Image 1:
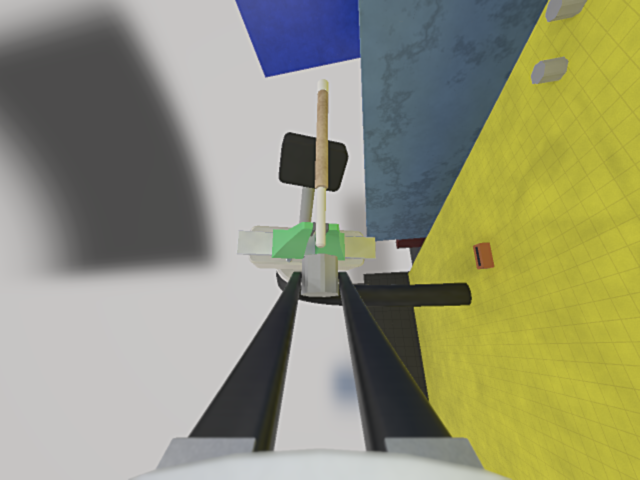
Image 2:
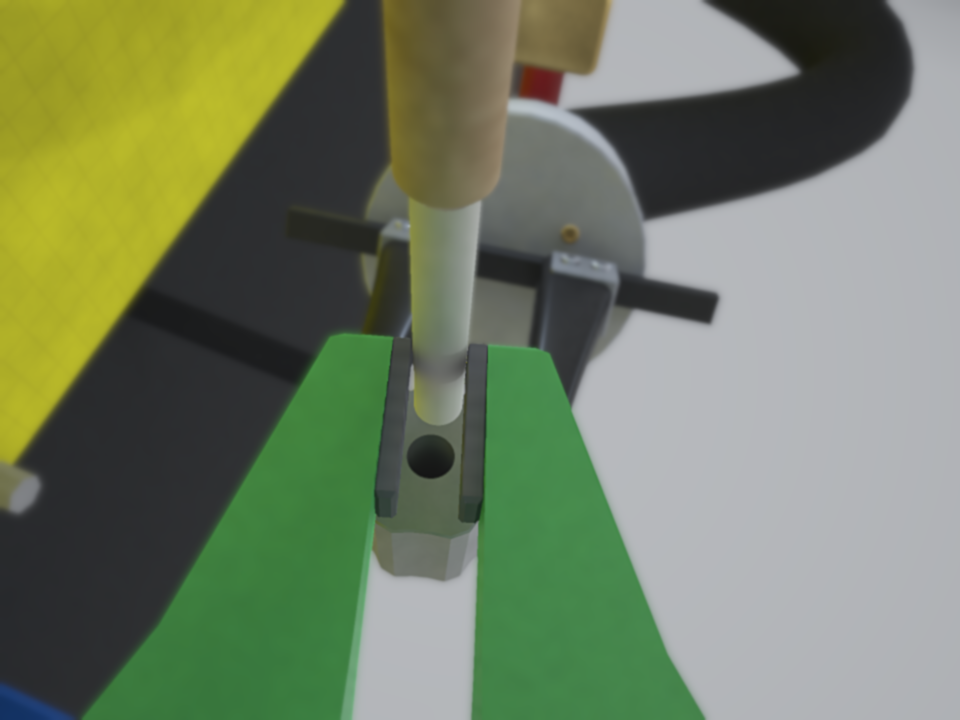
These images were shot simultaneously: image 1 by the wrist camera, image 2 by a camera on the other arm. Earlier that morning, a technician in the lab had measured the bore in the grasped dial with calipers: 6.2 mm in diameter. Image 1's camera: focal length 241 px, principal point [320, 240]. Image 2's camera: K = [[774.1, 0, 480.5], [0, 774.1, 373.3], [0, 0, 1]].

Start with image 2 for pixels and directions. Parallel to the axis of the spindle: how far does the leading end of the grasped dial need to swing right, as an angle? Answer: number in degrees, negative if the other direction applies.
-1
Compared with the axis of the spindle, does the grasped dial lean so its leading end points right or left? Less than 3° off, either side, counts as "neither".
neither
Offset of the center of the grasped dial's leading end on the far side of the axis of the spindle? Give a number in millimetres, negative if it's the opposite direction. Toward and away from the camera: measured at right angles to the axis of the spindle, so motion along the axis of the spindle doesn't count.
-3.9
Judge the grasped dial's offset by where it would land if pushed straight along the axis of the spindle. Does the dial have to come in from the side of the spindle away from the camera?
No
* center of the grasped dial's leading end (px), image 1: [320, 258]
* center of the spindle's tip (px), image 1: [320, 246]
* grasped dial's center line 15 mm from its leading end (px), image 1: [320, 283]
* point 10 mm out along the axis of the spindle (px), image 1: [320, 263]
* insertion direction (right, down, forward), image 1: [0.02, -0.94, 0.34]
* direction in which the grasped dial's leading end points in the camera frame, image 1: [0.00, -0.94, 0.34]
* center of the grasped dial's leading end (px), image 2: [430, 456]
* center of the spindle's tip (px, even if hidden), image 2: [438, 407]
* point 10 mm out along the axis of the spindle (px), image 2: [436, 441]
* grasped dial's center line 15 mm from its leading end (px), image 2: [428, 496]
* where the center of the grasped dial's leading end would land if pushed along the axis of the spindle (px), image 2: [431, 436]
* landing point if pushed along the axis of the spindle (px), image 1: [320, 248]
